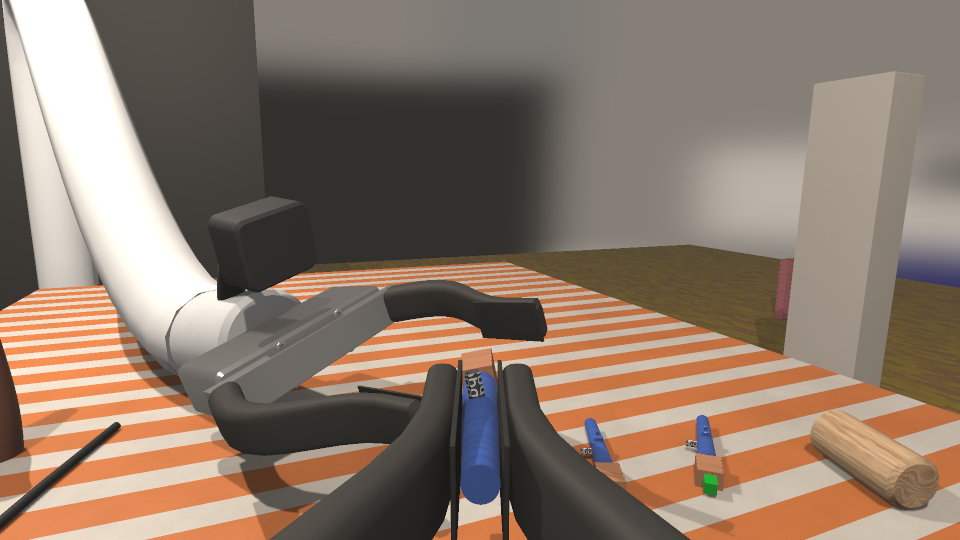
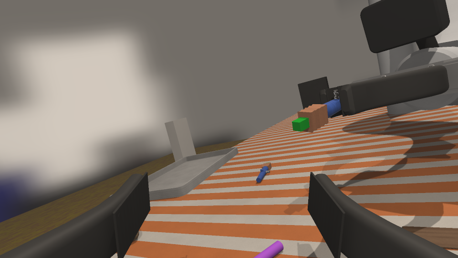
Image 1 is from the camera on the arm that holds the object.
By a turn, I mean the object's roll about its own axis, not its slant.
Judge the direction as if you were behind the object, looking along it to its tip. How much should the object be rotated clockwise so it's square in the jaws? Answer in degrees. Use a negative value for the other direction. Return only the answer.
+11
